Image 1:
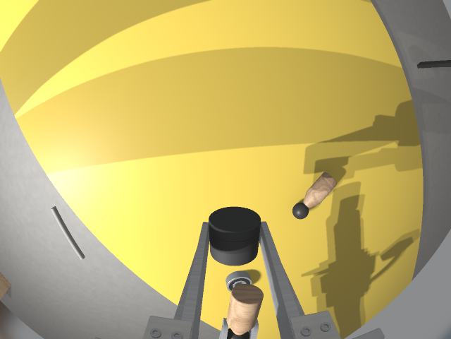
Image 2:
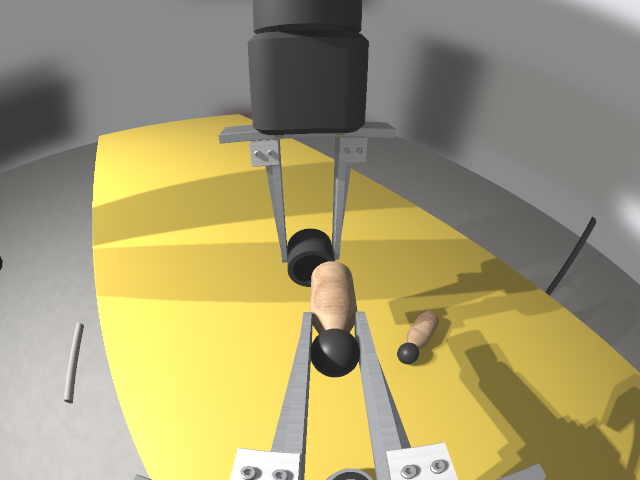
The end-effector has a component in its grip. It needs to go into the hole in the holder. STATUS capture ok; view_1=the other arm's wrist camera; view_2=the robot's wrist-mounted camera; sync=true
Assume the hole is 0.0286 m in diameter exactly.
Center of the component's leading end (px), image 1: (247, 293)
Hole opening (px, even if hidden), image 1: (234, 250)
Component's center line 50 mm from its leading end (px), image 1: (238, 330)
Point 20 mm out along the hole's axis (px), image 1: (233, 268)
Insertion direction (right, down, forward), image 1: [0.00, -0.96, -0.27]
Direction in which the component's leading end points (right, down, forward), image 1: [0.10, -0.99, -0.11]
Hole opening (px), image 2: (312, 269)
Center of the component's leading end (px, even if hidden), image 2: (331, 278)
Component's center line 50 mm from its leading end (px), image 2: (334, 336)
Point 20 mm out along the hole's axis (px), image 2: (314, 289)
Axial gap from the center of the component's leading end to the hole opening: 30 mm
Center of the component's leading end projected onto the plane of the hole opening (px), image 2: (326, 248)
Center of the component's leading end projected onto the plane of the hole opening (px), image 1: (250, 266)
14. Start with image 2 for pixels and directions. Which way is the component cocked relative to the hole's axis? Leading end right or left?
Right
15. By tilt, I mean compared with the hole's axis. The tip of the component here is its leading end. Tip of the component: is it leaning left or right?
Right.
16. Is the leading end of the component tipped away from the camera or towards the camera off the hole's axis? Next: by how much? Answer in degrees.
Away, 10°
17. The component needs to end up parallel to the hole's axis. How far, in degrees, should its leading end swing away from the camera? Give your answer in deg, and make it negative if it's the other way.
-10
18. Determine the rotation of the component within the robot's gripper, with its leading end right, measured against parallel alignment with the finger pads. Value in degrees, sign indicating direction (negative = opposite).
0
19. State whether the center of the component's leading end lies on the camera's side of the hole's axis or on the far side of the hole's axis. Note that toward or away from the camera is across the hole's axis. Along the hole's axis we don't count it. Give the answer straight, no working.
Camera's side
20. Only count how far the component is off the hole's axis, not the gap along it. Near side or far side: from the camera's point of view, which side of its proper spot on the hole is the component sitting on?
Near side
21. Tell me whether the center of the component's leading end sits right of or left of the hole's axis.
Right
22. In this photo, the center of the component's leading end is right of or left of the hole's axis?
Right
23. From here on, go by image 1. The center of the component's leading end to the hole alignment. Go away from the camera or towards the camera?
Away
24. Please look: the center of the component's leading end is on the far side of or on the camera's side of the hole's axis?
Camera's side
